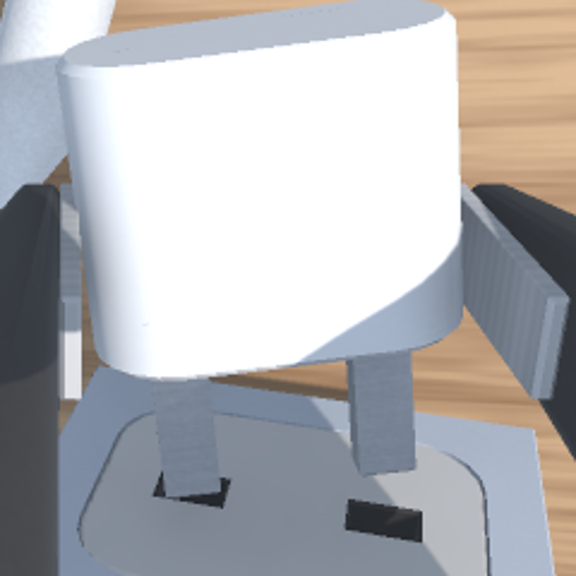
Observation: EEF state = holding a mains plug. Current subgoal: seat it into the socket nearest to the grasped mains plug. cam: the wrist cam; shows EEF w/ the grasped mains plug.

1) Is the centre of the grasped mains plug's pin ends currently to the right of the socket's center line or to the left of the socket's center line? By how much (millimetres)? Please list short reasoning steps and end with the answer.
Tip at (287, 477), socket at (285, 503)
Gap along the axis ≈ 3.5 mm
Pushed straight in, it lands at (285, 502)
Its miss has a component of 0.5 px to the left
Scale that way ≈ 8.83 px/mm
Offset = 0.5 / 8.83 = 0.1 mm
Answer: left, 0.1 mm

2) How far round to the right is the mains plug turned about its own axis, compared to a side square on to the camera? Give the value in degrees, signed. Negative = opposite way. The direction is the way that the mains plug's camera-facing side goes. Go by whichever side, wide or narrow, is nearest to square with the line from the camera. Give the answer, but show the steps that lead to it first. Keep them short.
Across its tip, its midline runs from (165, 491) to (411, 463)
Square to the camera, that would run from (164, 482) to (414, 472)
So it's rolled about 8° to the right
Answer: 8

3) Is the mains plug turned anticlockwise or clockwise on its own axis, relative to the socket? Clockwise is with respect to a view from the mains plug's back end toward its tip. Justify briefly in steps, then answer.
Across its tip, its midline runs from (165, 491) to (411, 463)
Matched to the socket, that would run from (167, 472) to (416, 483)
So it's rolled about 17° anticlockwise
Answer: anticlockwise

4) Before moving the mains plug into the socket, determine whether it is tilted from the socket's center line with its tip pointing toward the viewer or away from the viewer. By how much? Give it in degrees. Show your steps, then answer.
If it were straight, the mains plug would be seen about 56° from end-on
It's seen about 57° from end-on
Its back end leans 57 - 56 = 1° away from the viewer, so its tip points toward the viewer
Answer: toward, 1°

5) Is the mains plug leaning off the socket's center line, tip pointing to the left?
no

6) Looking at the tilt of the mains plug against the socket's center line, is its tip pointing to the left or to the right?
right
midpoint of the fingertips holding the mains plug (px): (259, 225)
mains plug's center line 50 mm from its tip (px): (251, 50)
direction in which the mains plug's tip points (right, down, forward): [0.13, 0.94, 0.32]
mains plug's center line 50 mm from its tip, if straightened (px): (323, 50)
